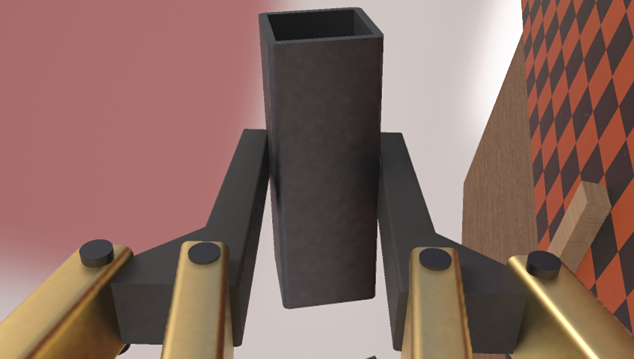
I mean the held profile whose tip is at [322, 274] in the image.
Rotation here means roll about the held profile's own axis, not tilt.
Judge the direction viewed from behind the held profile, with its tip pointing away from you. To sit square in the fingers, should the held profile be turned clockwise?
yes
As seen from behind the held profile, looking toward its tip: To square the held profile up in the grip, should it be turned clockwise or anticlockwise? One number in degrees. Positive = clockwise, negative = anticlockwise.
10
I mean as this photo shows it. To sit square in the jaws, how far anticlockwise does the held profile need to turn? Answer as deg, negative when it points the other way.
-10
